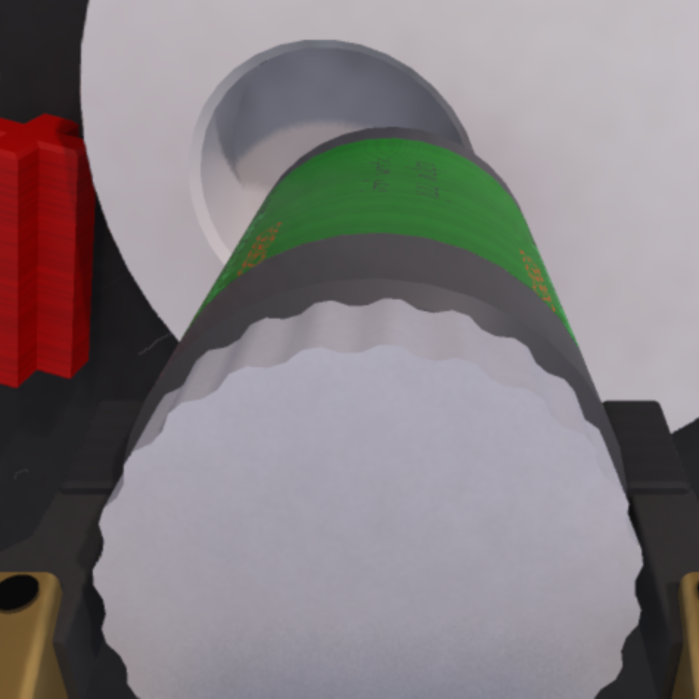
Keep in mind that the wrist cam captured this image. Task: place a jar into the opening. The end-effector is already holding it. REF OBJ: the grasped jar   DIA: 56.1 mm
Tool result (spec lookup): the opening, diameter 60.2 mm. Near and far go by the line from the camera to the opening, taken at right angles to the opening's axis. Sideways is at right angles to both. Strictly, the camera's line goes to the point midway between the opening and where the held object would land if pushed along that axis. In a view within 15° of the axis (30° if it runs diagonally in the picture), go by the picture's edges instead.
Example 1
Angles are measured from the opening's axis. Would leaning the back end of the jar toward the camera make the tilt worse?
Yes

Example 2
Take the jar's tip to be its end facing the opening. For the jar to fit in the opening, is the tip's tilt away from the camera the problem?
Yes

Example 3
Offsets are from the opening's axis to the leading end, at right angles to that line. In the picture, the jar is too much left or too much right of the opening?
Too much right

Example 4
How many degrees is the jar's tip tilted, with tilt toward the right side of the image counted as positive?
-5°

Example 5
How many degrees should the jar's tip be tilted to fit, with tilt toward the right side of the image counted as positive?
5°
